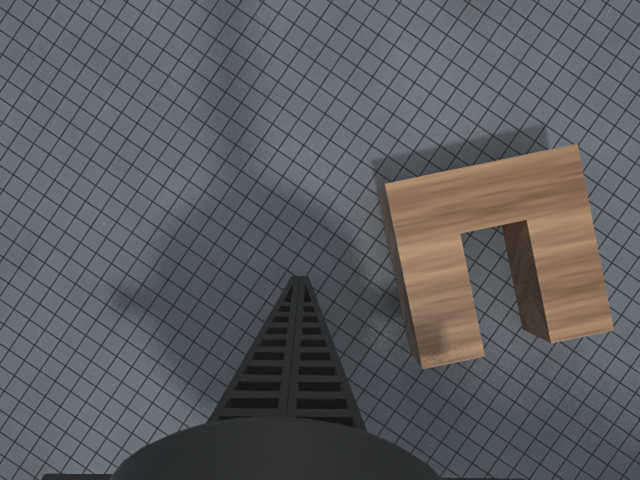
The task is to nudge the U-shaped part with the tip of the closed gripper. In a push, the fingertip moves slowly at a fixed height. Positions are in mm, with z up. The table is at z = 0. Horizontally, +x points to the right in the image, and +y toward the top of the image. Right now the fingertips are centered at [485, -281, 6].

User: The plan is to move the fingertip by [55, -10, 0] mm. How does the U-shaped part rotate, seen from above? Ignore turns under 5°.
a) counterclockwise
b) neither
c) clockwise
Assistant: a

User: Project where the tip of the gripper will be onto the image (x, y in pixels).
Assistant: [429, 310]

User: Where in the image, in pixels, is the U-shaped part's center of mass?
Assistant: [485, 246]
